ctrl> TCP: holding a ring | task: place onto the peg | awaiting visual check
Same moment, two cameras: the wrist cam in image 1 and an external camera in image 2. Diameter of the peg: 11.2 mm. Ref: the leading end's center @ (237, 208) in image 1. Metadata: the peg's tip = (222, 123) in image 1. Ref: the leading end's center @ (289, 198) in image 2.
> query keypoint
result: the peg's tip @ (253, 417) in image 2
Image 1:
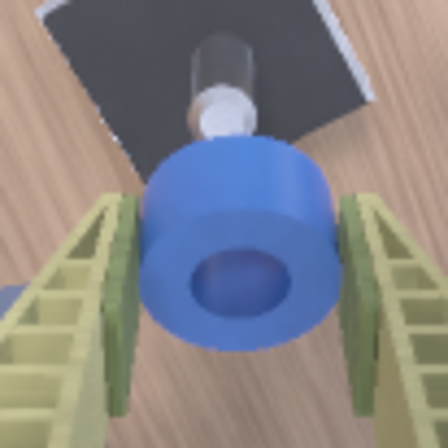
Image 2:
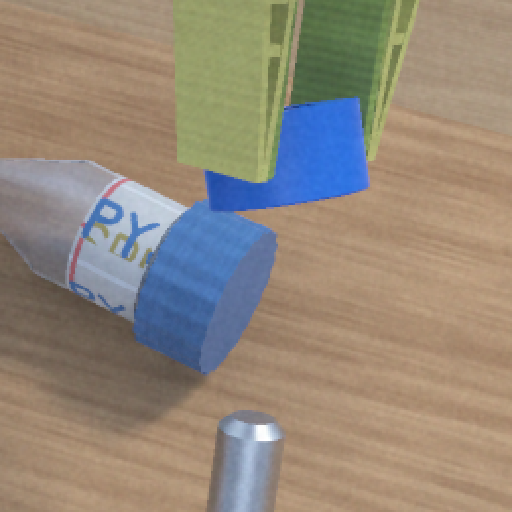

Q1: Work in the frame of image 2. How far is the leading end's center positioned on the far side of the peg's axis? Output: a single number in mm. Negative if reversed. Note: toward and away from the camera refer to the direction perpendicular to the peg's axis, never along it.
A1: -3.0

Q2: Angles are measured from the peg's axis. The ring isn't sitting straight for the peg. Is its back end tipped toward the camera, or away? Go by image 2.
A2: Away

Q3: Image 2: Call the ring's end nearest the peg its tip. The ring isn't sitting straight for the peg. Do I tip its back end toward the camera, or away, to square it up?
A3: Toward

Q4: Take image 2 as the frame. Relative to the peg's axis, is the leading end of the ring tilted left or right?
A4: Right

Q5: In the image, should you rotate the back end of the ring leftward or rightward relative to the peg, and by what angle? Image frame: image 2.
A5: Rightward, 16°
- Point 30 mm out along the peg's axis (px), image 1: (220, 200)
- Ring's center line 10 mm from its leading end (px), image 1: (239, 263)
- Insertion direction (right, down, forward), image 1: [0.00, -0.43, 0.90]
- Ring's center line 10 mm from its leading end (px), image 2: (280, 133)
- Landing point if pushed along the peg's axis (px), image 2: (256, 423)
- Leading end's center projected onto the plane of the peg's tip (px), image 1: (235, 110)
